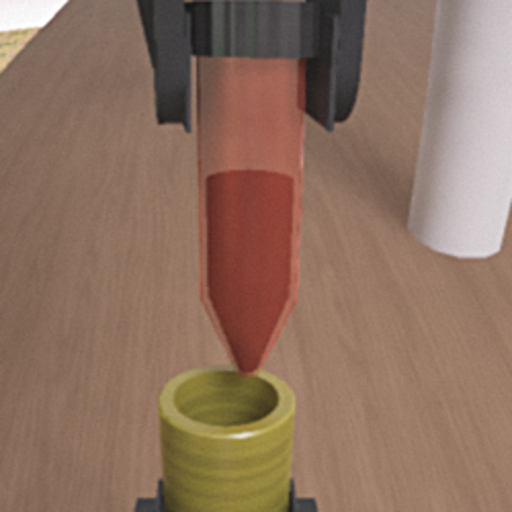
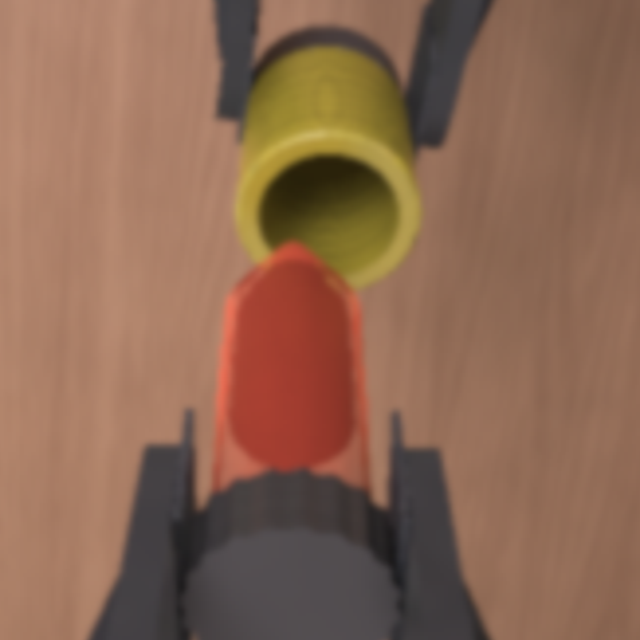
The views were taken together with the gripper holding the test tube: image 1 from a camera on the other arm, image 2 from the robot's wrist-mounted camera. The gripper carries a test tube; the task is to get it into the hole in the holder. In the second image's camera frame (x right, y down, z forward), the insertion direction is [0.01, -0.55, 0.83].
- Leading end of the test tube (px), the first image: [247, 372]
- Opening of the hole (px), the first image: [226, 396]
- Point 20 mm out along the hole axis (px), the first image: [226, 282]
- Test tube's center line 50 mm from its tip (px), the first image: [251, 65]
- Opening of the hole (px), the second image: [328, 217]
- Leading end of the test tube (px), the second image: [293, 255]
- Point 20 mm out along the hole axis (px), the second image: [331, 306]
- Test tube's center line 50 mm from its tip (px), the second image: [291, 535]
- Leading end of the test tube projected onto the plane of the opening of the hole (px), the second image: [293, 248]
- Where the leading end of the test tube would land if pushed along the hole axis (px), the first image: [247, 381]
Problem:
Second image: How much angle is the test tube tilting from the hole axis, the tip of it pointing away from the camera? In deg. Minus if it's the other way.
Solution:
0
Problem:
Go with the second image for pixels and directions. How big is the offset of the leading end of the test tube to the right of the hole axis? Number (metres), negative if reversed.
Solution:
-0.0043
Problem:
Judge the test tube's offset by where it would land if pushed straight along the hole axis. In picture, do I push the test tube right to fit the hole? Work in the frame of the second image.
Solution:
Yes
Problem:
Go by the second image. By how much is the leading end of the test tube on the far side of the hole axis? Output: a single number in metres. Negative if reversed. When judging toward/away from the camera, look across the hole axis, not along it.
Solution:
+0.0043
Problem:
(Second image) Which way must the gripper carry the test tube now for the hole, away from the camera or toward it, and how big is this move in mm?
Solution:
Toward the camera, 4.3 mm.
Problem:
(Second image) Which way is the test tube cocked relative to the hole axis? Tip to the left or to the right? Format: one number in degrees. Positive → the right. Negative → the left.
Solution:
0
